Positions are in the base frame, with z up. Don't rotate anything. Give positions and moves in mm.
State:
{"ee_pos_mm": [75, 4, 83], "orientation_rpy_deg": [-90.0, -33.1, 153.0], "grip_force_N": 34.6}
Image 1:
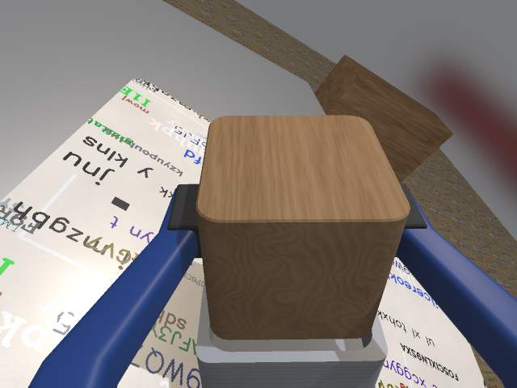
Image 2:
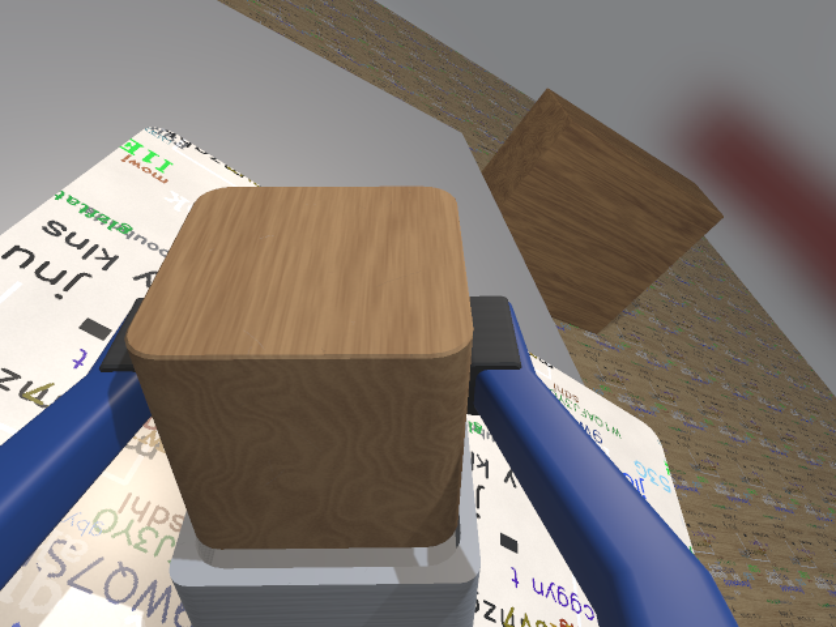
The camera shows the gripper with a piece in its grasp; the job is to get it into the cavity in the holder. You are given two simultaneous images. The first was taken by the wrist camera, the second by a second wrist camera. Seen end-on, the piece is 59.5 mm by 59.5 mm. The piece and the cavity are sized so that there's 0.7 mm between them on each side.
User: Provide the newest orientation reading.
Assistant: [-90.0, -33.1, 153.0]
